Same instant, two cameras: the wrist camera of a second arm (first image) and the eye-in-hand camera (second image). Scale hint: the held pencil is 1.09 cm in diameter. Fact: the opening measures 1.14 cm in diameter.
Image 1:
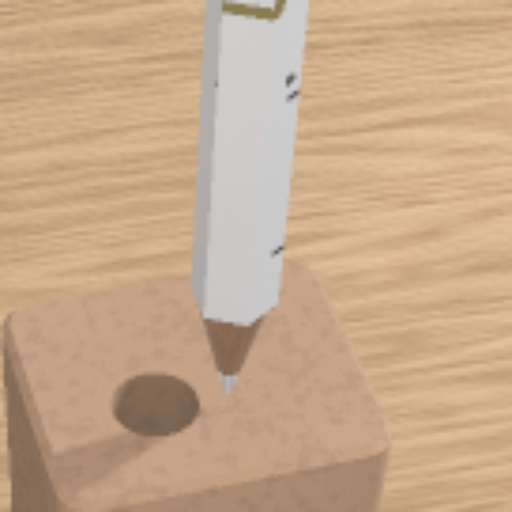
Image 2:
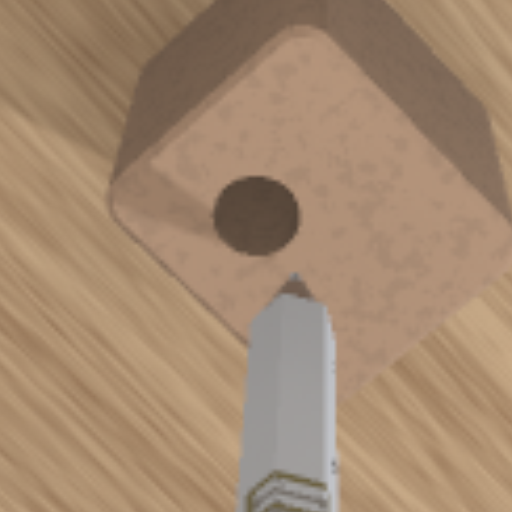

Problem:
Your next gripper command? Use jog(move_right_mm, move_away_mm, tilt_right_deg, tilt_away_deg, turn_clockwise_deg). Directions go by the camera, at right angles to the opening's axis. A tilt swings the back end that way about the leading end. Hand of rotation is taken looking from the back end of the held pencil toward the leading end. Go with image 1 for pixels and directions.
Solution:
jog(-9.2, -1.4, 0, 0, 0)
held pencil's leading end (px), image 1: [227, 389]
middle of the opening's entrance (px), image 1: [155, 404]
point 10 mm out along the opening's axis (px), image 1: [156, 346]
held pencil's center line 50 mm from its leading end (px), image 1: [253, 44]
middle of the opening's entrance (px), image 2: [256, 216]
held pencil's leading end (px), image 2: [294, 276]
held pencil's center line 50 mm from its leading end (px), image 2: [288, 480]
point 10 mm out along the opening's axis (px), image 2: [254, 248]
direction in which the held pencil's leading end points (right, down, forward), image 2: [0.00, -0.43, 0.90]
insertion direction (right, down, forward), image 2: [0.00, -0.42, 0.91]
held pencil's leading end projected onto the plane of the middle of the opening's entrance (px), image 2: [295, 270]
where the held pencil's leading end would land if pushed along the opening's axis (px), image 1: [226, 400]
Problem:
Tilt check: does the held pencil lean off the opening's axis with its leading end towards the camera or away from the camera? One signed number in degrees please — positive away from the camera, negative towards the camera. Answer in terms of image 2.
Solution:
0
